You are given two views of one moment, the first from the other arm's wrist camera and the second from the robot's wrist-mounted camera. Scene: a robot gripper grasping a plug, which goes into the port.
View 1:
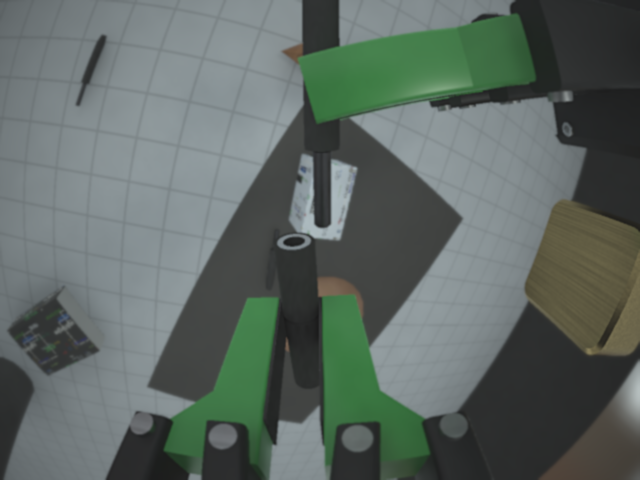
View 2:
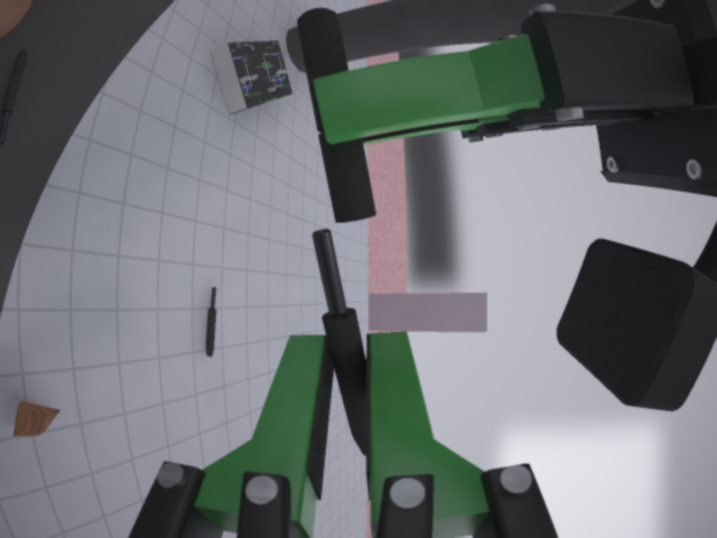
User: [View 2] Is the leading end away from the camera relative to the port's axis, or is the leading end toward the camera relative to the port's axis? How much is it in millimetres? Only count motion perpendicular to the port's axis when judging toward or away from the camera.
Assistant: 5.4 mm toward

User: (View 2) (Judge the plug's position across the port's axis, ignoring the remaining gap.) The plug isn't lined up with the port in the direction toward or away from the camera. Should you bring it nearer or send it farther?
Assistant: Farther

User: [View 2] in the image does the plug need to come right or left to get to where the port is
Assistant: right

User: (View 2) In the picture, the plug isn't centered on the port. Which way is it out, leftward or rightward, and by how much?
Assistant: Leftward, 7.5 mm

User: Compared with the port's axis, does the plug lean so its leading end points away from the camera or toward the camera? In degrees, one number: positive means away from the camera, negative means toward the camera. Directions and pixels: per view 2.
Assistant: 2

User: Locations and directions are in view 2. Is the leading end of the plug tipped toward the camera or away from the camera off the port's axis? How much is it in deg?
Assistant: 2° away
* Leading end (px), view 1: (322, 225)
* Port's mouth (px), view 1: (294, 241)
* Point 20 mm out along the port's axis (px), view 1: (285, 147)
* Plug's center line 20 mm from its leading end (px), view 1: (321, 139)
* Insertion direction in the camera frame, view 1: [0.05, 0.89, 0.46]
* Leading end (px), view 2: (320, 229)
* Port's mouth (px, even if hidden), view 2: (355, 218)
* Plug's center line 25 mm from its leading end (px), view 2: (345, 343)
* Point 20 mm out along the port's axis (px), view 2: (372, 304)
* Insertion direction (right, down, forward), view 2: [-0.18, -0.95, -0.26]
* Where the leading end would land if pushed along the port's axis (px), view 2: (320, 228)
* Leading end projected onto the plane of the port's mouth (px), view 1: (322, 226)
